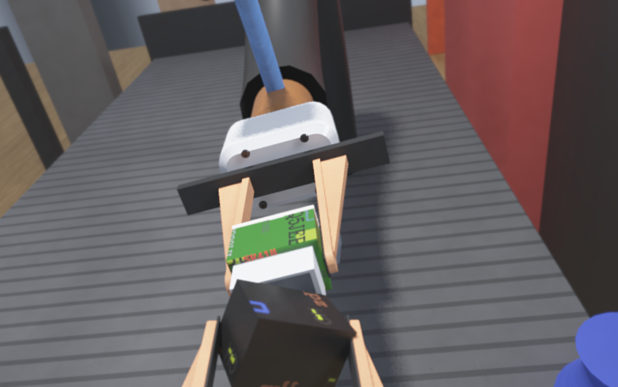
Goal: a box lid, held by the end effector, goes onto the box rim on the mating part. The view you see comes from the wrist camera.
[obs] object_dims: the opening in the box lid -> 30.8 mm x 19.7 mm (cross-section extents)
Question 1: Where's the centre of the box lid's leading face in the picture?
(271, 316)
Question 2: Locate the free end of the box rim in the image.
(279, 300)
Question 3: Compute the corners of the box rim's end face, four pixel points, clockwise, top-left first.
(229, 289), (314, 268), (327, 311), (246, 331)
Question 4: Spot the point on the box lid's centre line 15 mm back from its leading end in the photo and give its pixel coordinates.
(286, 341)
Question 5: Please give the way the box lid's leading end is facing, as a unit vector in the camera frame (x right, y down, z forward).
[-0.38, -0.27, 0.88]
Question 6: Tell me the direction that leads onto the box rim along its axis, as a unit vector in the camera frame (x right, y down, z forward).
[-0.04, -0.41, 0.91]
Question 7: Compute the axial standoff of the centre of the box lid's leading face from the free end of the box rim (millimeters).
7.6
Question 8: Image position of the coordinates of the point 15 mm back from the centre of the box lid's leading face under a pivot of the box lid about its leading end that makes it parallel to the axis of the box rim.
(269, 348)
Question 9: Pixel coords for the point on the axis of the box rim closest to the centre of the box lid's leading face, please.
(279, 314)
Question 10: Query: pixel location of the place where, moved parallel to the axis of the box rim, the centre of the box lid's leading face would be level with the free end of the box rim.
(271, 302)
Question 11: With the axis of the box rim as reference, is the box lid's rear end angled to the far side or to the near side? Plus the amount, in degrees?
8 degrees to the near side
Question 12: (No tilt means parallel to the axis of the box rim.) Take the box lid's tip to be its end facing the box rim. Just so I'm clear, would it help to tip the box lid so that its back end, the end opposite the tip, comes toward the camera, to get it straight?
No
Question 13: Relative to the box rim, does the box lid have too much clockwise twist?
Yes.
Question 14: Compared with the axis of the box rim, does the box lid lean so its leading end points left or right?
Left
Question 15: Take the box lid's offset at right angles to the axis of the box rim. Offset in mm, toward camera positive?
-0.7 mm
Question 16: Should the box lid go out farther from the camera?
No
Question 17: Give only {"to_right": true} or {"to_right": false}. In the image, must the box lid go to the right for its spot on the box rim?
{"to_right": true}
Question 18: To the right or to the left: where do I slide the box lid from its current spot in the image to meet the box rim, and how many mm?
To the right, 2.7 mm
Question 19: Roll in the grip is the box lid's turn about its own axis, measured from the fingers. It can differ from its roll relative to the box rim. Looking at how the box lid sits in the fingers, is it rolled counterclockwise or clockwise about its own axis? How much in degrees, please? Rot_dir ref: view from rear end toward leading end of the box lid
21 degrees clockwise
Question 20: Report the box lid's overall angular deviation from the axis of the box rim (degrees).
21
